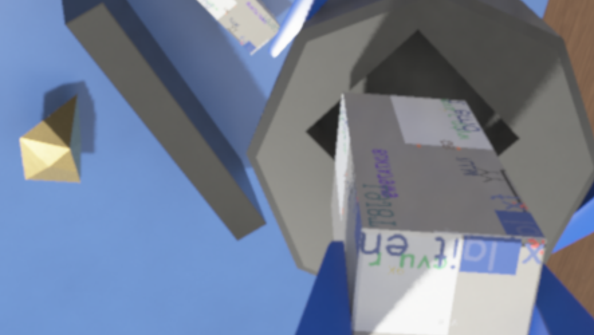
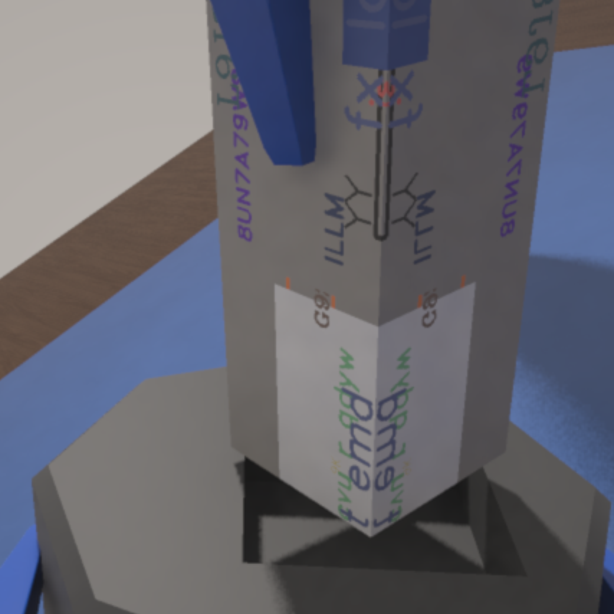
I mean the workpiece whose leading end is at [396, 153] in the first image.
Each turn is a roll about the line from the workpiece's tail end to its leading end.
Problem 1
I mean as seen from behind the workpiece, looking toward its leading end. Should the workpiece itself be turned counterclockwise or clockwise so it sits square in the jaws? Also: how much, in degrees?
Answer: counterclockwise, 5°

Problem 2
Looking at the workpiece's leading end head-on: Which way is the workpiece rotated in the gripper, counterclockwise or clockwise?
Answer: counterclockwise

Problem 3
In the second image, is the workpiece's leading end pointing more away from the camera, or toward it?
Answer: away

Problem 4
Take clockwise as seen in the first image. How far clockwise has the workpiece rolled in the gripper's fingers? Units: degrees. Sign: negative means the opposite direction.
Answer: 5

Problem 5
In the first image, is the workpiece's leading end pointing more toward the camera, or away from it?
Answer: away
